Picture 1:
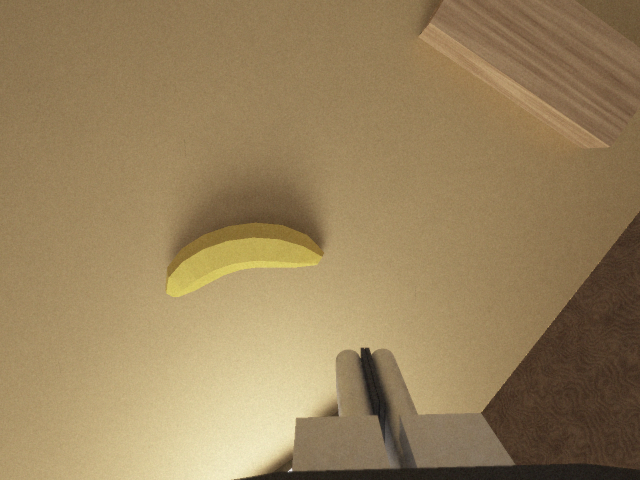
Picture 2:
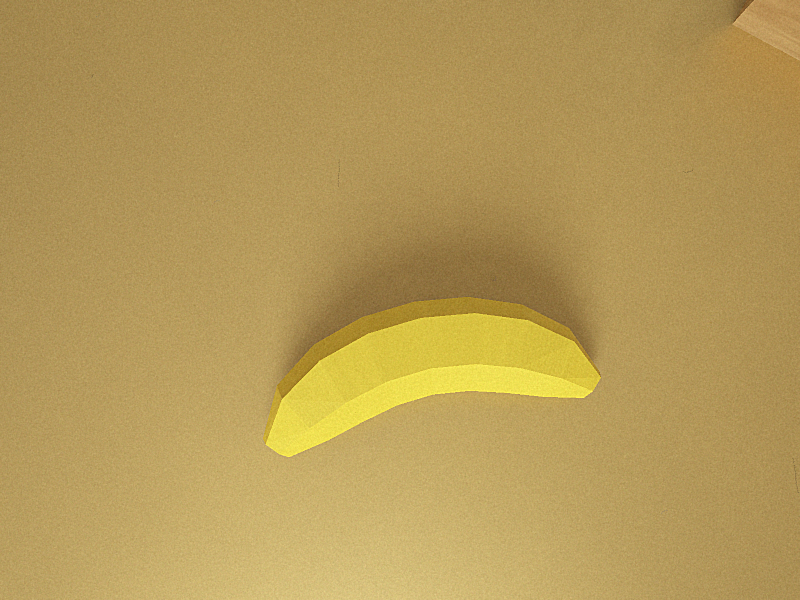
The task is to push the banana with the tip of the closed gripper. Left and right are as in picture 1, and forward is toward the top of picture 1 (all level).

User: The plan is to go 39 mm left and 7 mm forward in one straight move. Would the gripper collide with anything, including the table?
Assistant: No
